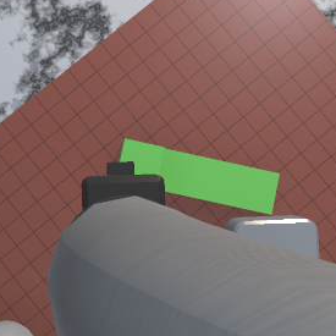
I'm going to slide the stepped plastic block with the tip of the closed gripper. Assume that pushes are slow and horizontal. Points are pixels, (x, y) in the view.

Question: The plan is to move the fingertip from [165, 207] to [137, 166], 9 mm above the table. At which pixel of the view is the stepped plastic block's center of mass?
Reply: [173, 171]

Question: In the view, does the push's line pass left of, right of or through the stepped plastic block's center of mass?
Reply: Left of it

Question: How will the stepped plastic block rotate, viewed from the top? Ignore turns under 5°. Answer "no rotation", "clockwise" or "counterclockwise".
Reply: clockwise
